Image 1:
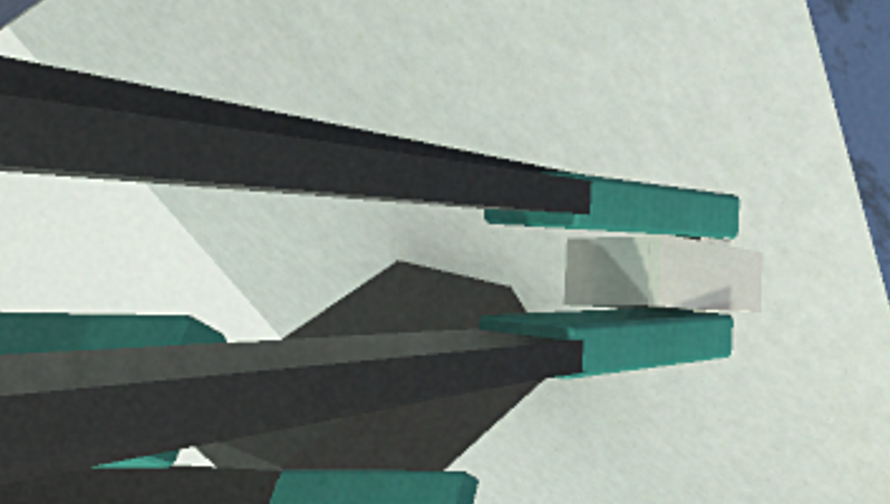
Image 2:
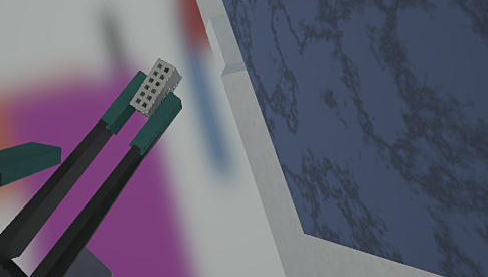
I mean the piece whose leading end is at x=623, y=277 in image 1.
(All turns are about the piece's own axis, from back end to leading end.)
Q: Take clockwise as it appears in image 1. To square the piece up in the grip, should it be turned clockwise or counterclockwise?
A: counterclockwise
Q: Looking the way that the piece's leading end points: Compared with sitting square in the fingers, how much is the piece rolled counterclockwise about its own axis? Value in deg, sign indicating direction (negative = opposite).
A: -5
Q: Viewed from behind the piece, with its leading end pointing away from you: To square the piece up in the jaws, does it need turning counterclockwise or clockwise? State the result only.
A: counterclockwise
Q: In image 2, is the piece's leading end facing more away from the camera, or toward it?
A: toward
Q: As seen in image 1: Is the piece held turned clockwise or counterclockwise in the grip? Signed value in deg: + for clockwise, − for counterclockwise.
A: 5
